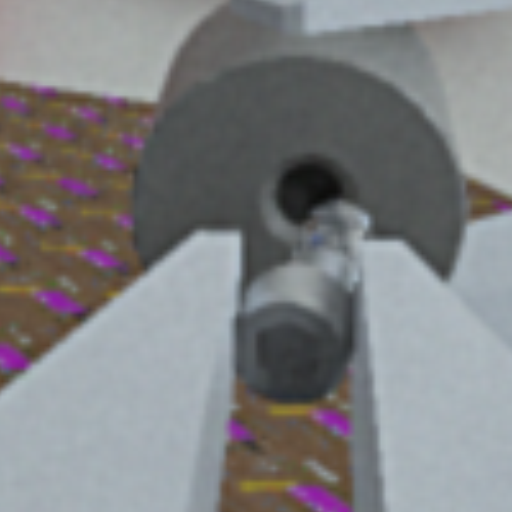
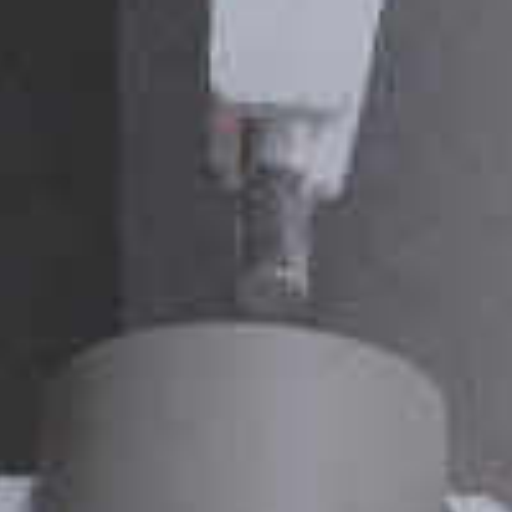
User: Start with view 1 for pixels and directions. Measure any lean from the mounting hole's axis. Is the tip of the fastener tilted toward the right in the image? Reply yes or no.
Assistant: yes
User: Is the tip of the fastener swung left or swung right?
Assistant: It's swung right.
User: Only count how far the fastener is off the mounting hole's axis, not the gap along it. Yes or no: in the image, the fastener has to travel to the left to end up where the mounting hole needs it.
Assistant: Yes
